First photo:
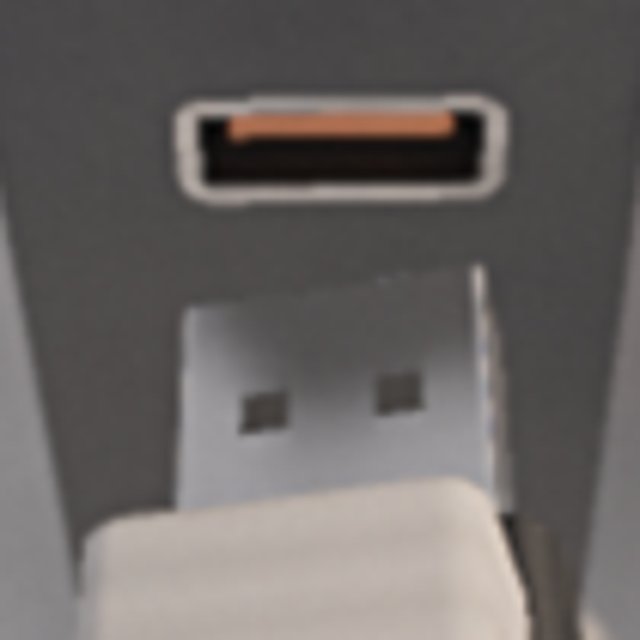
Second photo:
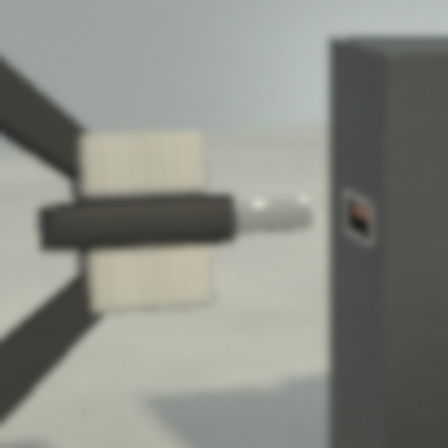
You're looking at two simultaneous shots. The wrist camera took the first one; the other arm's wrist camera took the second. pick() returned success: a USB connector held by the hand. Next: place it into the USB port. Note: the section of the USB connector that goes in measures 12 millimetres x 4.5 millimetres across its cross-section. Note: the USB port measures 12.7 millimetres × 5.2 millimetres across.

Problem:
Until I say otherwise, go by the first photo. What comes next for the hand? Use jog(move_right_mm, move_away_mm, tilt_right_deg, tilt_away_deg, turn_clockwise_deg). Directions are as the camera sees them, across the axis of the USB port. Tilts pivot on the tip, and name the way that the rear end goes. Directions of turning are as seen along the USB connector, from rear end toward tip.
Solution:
jog(0.0, 0.8, 0, 0, 13)

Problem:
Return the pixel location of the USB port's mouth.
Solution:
(341, 149)

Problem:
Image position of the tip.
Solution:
(343, 314)

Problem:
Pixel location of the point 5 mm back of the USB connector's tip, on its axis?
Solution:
(344, 419)

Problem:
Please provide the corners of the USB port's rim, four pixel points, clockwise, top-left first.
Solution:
(193, 113), (488, 108), (484, 185), (200, 189)

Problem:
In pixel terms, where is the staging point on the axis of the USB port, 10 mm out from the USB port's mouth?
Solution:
(344, 336)

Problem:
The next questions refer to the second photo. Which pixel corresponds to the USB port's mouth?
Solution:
(357, 217)

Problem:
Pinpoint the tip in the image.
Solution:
(299, 215)

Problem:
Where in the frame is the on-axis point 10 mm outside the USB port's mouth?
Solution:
(296, 220)

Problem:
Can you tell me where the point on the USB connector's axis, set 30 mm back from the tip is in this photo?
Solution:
(106, 225)

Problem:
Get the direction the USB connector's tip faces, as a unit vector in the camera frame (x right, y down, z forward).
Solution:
[0.94, -0.08, 0.34]

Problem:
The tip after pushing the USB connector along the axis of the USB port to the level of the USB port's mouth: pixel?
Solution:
(357, 212)

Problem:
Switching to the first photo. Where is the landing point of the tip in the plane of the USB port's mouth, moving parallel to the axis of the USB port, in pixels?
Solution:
(340, 138)

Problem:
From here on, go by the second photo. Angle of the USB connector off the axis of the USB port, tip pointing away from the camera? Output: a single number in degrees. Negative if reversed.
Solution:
0

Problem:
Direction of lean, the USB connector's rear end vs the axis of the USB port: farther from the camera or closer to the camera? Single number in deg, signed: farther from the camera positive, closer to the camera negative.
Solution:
0

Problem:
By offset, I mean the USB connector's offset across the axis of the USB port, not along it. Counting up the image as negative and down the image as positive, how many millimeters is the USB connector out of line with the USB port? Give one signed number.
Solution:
-0.8 mm

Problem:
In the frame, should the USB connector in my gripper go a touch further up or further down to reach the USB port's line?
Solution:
down
